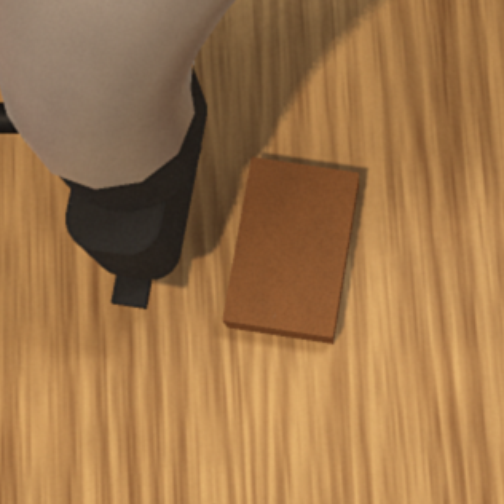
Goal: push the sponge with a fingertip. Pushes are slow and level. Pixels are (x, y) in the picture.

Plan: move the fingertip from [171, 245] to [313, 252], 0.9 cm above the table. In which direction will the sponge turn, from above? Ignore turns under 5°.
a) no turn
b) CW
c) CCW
a
